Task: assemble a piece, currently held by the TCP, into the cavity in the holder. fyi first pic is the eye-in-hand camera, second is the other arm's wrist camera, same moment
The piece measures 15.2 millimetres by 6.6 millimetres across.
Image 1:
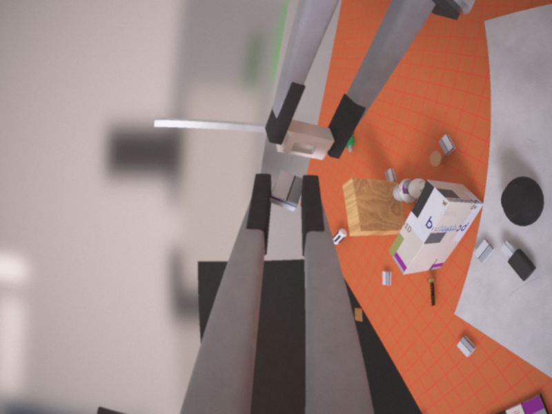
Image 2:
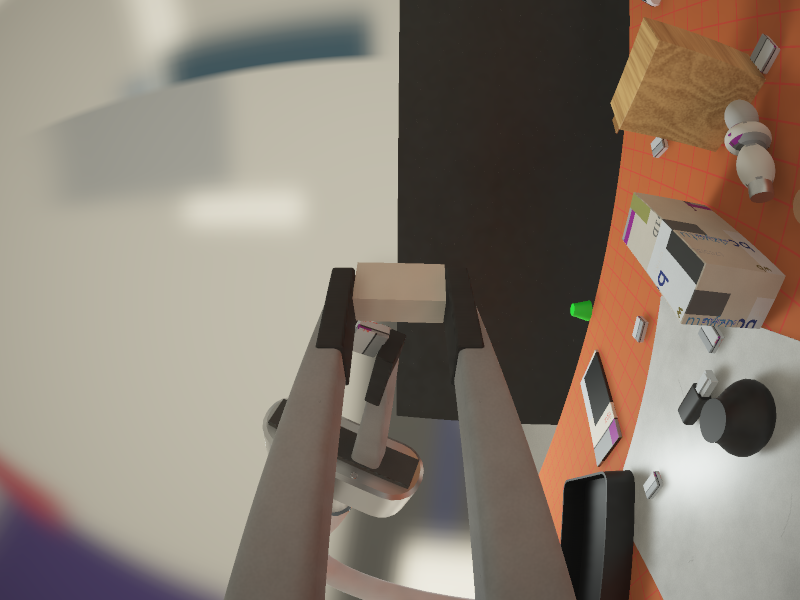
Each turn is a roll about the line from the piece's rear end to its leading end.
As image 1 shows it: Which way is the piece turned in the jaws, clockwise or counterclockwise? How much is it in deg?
clockwise, 15°
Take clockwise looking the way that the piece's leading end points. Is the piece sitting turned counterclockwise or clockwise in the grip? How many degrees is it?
clockwise, 15°
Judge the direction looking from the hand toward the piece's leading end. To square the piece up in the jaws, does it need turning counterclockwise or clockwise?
counterclockwise
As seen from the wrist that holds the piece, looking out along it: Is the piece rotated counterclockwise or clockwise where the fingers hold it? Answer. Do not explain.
clockwise
